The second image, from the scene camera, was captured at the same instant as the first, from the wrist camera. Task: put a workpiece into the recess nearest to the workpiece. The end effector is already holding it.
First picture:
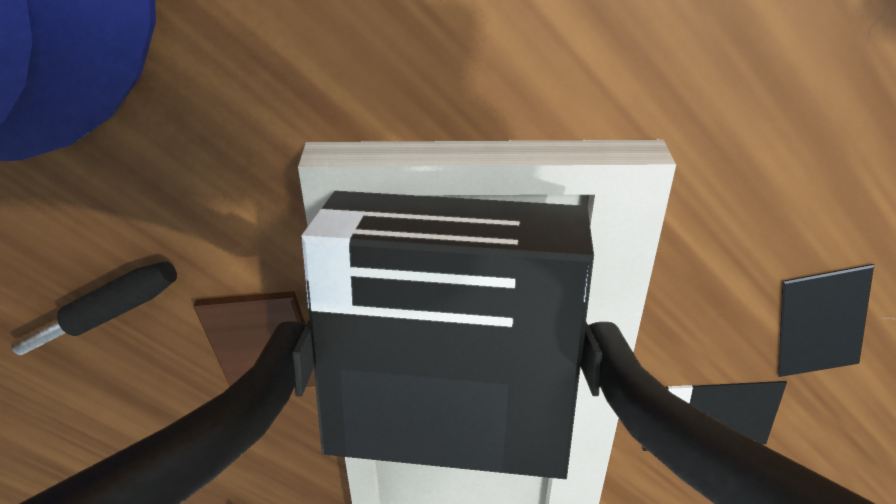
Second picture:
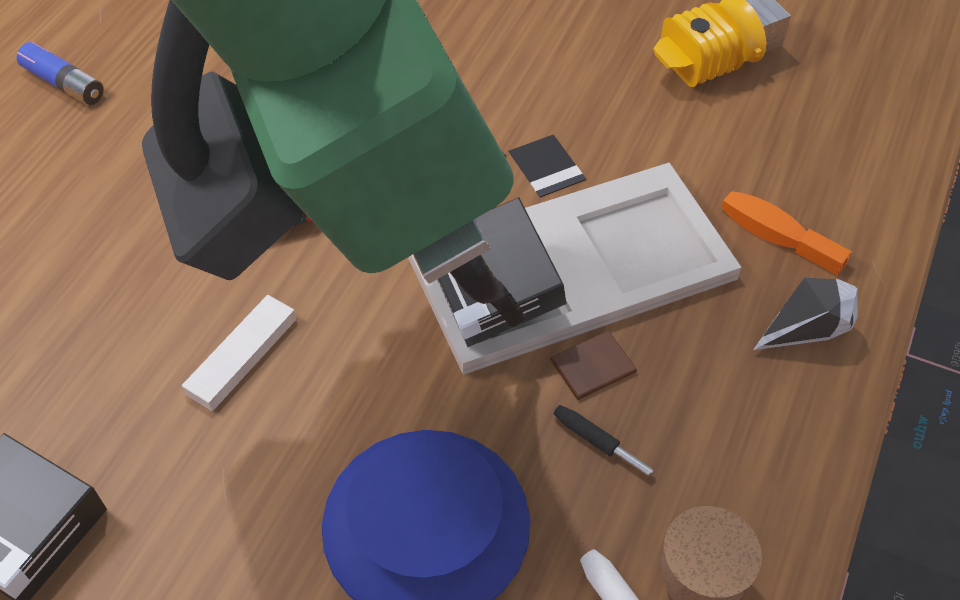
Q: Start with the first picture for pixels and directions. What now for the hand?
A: Swing the workpiece's back end 7° to the right and 11° away from the viewer, pivoting on its leading end. Shift the workpiece 2 mm to the right and 3 mm away from the viewer. Then push it straight in.
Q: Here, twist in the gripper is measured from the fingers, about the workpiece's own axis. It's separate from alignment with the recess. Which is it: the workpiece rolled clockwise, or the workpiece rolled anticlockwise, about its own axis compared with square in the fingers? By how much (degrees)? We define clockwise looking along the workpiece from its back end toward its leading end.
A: 1° clockwise
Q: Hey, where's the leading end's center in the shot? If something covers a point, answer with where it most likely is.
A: [456, 304]
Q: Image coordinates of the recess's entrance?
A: [466, 291]
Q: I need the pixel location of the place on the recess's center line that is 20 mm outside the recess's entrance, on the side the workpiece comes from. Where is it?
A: [468, 361]
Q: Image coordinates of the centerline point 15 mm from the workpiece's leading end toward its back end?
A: [447, 347]
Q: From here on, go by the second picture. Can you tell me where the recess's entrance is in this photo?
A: [500, 286]
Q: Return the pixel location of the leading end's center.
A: [496, 282]
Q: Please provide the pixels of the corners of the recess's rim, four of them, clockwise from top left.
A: [430, 263], [528, 232], [572, 310], [470, 345]
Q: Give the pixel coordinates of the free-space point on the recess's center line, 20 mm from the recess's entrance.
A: [501, 259]
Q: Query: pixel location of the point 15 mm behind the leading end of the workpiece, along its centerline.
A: [492, 267]
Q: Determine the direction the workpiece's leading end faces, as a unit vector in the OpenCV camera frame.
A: [0.13, 0.41, 0.90]
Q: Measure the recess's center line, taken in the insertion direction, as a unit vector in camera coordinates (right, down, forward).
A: [0.00, 0.58, 0.81]
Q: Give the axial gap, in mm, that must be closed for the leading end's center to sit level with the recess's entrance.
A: 7 mm
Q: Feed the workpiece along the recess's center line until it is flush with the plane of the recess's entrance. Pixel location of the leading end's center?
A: [496, 292]
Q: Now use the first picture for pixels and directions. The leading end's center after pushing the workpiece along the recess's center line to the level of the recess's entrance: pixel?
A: [456, 280]
